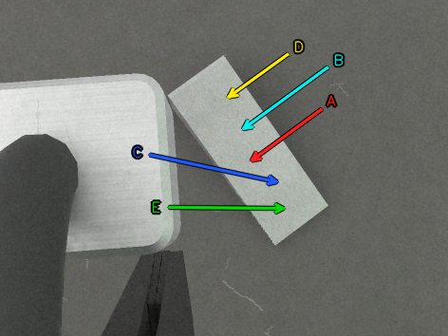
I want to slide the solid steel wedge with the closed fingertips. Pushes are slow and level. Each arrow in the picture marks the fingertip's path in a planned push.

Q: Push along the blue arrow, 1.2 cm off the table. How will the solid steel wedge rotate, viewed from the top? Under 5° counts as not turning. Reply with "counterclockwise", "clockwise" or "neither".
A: counterclockwise

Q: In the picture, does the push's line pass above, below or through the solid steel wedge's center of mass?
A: Below it

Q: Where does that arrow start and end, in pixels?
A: From [150, 154] to [276, 181]
